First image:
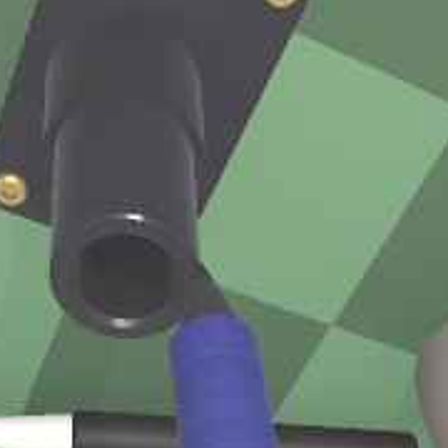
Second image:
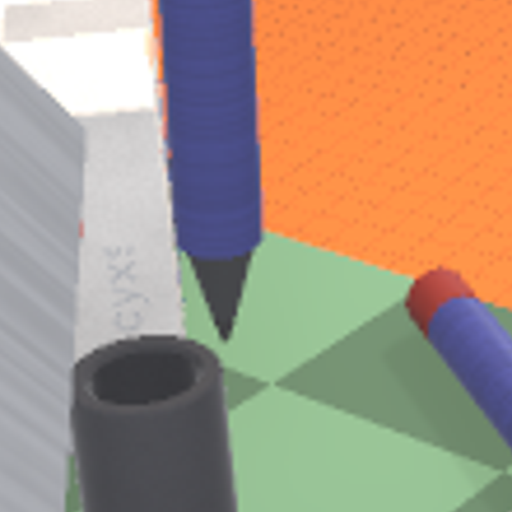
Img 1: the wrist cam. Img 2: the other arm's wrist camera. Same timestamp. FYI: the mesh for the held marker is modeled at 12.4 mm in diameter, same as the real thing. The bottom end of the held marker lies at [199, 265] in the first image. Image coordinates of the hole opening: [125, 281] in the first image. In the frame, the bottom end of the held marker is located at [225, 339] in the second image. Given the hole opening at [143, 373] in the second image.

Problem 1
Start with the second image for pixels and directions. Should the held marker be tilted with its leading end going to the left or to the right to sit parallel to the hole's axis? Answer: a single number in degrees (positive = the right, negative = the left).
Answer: 2.3
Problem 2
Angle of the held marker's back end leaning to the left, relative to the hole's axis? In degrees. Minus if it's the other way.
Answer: -2.3
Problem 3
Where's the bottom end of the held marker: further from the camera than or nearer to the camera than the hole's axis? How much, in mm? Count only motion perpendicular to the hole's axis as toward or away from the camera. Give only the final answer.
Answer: Further, 0.5 mm
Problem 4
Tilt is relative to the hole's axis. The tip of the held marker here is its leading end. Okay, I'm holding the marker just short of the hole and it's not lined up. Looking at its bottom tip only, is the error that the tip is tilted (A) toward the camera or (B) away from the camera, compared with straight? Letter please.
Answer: B
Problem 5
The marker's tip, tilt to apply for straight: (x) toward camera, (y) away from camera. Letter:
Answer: x
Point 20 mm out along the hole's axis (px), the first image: [126, 373]
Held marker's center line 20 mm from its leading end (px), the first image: [215, 365]
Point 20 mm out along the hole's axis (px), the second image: [127, 246]
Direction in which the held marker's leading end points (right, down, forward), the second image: [0.04, 0.91, 0.42]
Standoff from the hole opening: 3.5 mm
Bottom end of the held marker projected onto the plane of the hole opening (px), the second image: [227, 360]
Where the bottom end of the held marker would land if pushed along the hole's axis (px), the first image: [198, 250]
